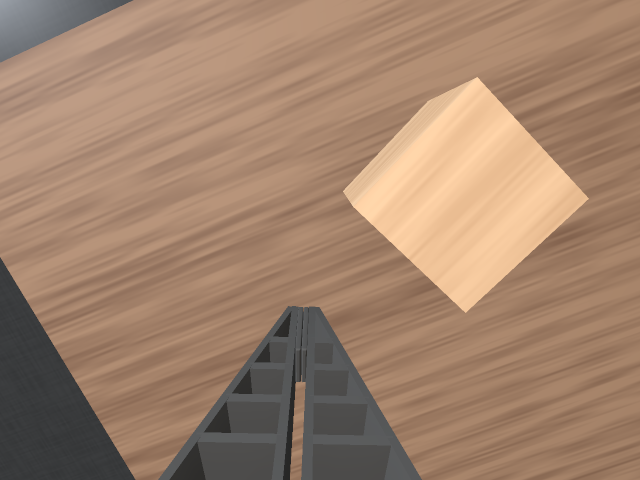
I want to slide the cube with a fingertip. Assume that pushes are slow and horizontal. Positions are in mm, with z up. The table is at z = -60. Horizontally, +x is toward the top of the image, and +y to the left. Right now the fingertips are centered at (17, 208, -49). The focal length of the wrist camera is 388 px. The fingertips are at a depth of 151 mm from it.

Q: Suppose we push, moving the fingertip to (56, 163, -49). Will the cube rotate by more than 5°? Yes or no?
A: Yes
